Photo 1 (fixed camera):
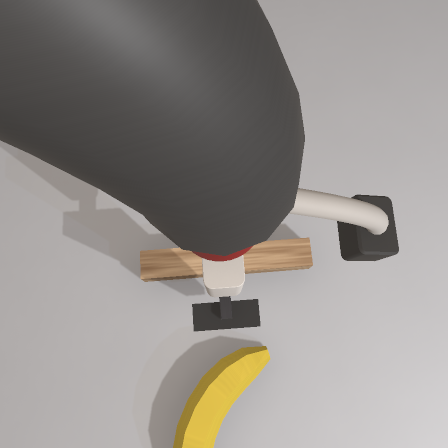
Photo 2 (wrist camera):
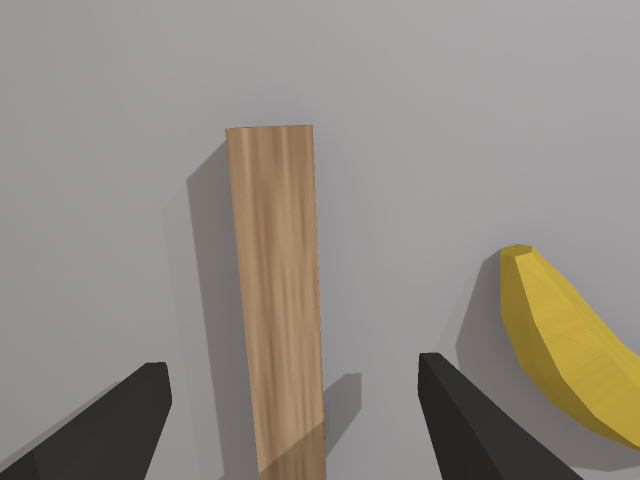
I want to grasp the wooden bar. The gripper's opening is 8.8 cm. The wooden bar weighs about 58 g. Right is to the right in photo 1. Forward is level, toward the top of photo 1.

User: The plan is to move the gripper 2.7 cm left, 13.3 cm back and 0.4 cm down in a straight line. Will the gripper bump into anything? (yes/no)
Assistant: yes
